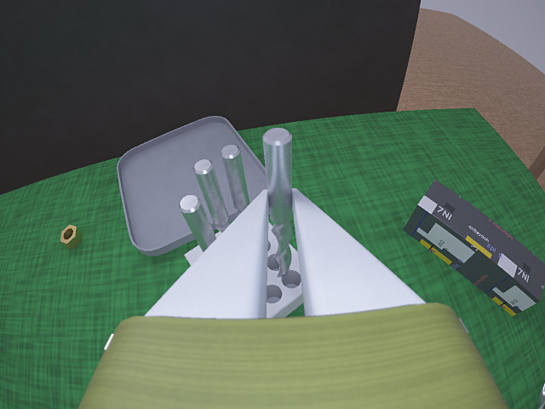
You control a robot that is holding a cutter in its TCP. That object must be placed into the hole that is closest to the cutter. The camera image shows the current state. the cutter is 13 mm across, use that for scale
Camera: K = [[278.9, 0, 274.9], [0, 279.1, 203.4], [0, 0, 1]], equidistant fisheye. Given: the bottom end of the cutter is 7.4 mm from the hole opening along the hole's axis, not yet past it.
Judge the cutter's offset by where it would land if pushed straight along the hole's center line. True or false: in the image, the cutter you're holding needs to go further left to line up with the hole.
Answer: False
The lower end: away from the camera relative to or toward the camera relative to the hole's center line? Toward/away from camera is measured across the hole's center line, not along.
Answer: Away
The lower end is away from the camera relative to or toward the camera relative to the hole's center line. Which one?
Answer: Away
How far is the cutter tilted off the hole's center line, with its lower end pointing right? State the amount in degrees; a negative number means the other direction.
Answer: 0
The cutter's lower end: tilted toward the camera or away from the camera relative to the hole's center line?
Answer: Toward
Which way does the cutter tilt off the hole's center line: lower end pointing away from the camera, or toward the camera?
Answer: Toward
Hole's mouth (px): (291, 279)
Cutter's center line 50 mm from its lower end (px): (281, 237)
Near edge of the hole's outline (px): (291, 288)
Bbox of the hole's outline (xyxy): [281, 270, 301, 288]
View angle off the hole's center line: 21°
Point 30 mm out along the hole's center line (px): (291, 263)
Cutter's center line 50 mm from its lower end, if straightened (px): (282, 242)
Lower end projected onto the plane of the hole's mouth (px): (283, 275)
